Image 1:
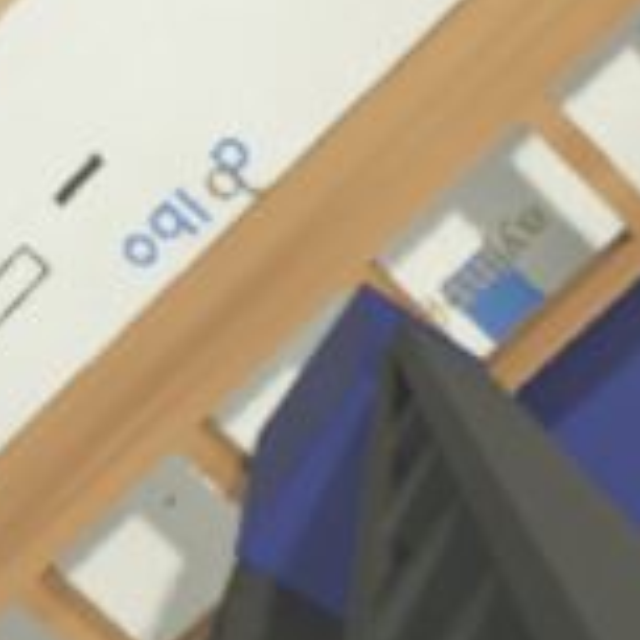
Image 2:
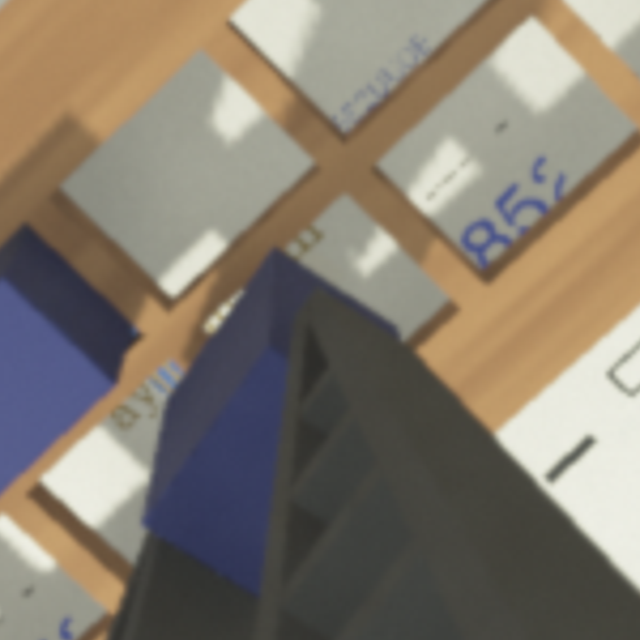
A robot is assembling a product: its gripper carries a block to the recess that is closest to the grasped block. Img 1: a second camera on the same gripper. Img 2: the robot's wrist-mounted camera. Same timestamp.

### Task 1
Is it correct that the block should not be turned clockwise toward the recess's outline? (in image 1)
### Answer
No
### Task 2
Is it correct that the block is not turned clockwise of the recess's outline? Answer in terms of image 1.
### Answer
Yes
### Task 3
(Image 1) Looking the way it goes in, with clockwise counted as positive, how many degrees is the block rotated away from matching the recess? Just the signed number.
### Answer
-11
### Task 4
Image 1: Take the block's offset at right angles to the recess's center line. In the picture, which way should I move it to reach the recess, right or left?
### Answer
left
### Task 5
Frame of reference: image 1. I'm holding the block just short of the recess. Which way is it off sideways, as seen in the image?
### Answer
Right.
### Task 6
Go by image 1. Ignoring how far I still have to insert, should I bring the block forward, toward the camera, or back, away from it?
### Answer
I should bring it back.
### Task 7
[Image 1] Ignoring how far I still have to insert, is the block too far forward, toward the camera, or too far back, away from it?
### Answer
It's too far forward.
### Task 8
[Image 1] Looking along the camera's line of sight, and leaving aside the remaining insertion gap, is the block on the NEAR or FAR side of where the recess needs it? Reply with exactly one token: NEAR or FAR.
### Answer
NEAR
